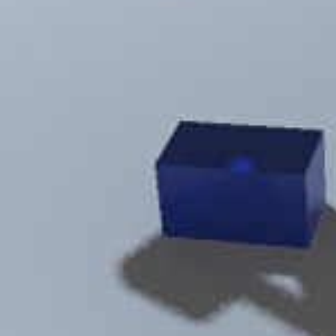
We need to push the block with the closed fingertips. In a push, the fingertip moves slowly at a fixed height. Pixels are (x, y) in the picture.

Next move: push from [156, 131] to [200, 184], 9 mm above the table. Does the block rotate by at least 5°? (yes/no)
yes

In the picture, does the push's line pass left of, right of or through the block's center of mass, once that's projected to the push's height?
Left of it

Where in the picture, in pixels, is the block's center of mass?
[242, 183]

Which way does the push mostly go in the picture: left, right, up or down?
down
